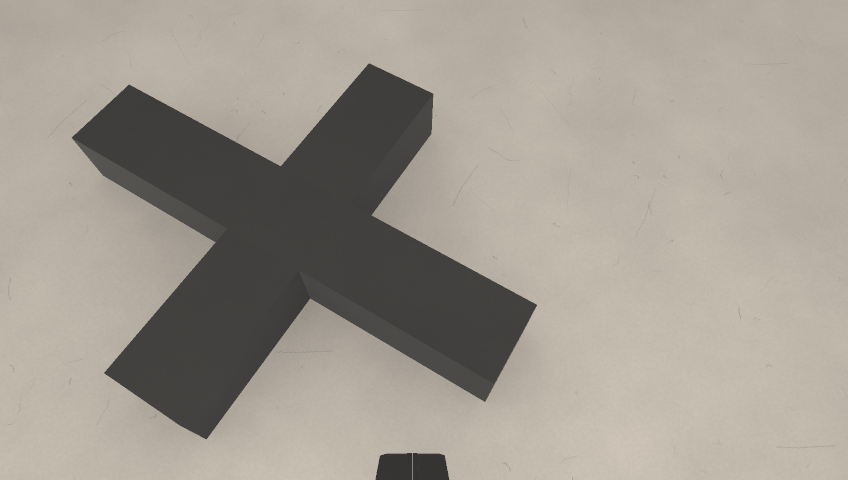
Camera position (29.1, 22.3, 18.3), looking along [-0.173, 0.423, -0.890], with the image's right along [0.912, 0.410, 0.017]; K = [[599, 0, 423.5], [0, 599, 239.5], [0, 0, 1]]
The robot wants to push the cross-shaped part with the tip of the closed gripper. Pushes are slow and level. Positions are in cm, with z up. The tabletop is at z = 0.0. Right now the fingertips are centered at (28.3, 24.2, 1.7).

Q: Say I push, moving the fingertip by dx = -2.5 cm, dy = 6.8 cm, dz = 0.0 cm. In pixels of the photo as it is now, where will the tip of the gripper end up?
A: (430, 220)

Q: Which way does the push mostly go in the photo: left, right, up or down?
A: up

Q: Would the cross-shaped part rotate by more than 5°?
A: Yes.

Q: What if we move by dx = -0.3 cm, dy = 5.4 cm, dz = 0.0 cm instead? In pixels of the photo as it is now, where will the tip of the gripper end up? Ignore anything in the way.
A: (477, 282)

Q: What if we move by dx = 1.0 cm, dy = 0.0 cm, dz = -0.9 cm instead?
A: (443, 478)
